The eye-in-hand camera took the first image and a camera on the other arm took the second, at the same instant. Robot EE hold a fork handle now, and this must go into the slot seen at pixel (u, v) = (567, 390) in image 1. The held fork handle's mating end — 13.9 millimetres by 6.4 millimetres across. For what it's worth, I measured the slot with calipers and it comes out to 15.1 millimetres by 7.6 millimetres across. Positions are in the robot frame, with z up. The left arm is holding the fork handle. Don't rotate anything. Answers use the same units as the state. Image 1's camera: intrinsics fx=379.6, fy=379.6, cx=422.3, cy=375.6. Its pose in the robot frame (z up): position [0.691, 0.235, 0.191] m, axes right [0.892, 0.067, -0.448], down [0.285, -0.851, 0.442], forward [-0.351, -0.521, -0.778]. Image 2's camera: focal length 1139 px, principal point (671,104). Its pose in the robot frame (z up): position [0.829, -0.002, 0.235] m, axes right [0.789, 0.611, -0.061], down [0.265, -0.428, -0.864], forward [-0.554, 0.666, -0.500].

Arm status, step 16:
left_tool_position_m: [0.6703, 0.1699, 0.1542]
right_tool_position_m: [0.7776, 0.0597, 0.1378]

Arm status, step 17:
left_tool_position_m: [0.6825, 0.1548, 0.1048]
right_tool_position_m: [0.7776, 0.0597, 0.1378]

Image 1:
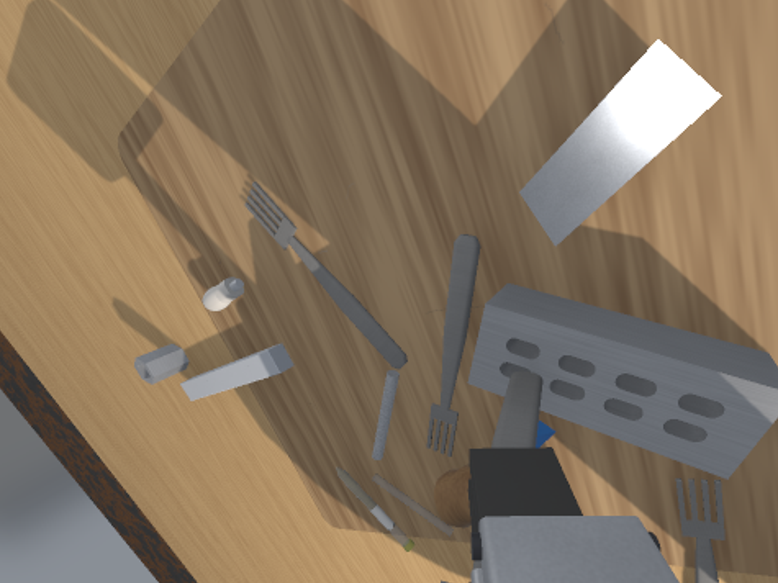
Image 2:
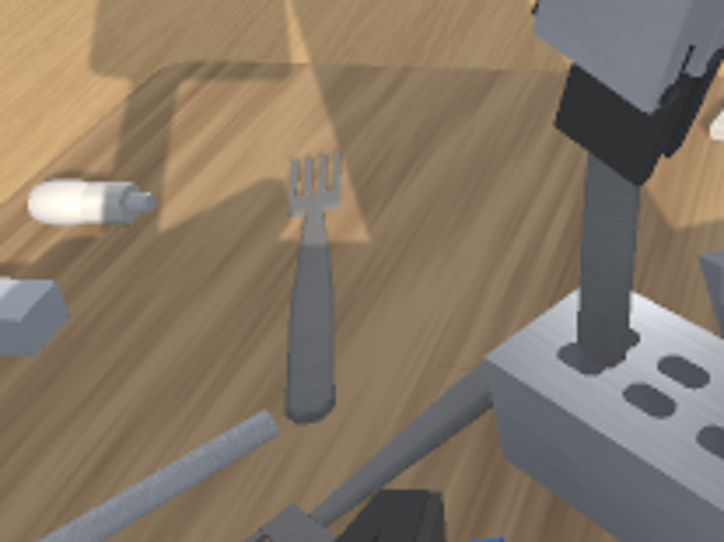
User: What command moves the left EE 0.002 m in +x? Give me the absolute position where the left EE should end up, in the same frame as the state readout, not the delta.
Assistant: [0.6845, 0.1548, 0.1048]
